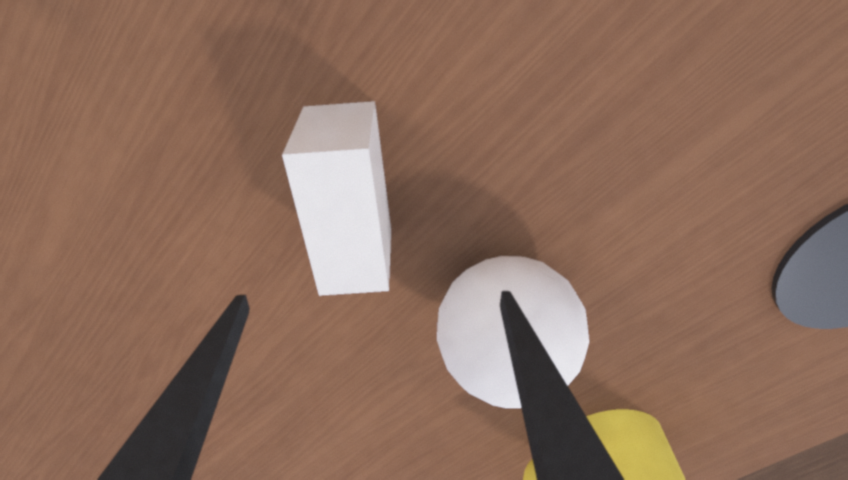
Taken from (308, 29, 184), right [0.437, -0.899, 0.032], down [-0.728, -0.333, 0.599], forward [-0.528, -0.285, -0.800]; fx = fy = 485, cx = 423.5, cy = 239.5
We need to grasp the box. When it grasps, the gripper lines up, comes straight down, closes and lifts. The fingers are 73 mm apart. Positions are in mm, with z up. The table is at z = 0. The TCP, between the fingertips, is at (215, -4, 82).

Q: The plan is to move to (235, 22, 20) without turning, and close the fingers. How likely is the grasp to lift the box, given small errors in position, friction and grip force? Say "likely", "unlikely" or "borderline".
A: borderline

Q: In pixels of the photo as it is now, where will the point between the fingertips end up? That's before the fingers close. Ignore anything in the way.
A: (337, 118)
